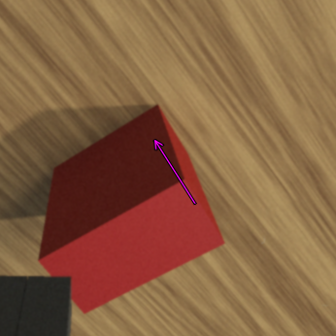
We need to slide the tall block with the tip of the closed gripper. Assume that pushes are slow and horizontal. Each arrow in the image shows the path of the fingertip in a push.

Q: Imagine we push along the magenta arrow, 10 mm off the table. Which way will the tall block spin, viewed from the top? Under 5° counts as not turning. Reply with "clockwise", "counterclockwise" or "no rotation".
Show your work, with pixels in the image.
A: The push goes from [195, 203] to [155, 140].
In the image, it goes mostly up.
The center of mass is at [124, 199]. Projected to the push's height, it's at [121, 170].
The push's line passes right of the center of mass.
Pushing up, right of the center of mass, turns it counterclockwise.
Answer: counterclockwise
